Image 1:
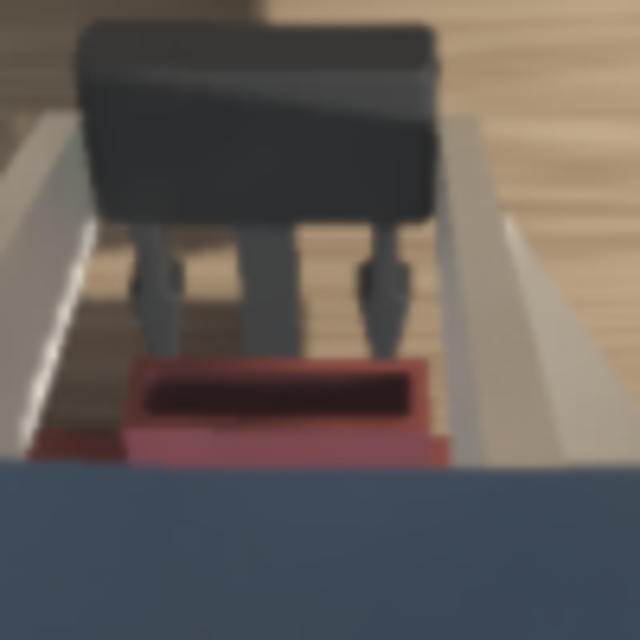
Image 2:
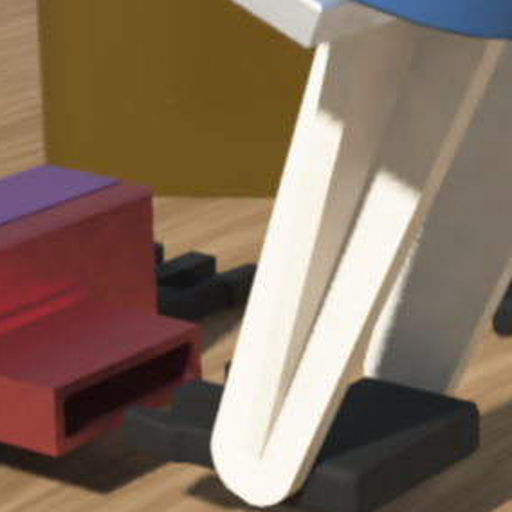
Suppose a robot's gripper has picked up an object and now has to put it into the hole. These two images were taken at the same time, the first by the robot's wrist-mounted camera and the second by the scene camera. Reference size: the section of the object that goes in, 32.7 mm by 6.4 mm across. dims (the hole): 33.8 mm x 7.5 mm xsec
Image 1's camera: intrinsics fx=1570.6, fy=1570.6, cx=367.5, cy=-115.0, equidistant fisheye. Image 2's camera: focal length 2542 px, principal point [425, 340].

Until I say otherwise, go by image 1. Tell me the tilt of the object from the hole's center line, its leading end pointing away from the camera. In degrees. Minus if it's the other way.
0
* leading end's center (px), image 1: [274, 340]
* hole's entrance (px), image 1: [278, 394]
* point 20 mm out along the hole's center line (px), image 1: [271, 292]
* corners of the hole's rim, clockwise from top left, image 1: [146, 368], [413, 371], [414, 418], [140, 415]
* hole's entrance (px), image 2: [130, 388]
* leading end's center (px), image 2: [181, 401]
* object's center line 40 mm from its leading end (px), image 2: [382, 452]
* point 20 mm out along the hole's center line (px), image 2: [225, 413]
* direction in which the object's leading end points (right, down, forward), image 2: [-0.83, -0.19, 0.52]
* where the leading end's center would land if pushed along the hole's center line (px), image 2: [130, 388]
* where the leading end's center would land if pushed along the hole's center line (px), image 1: [278, 394]
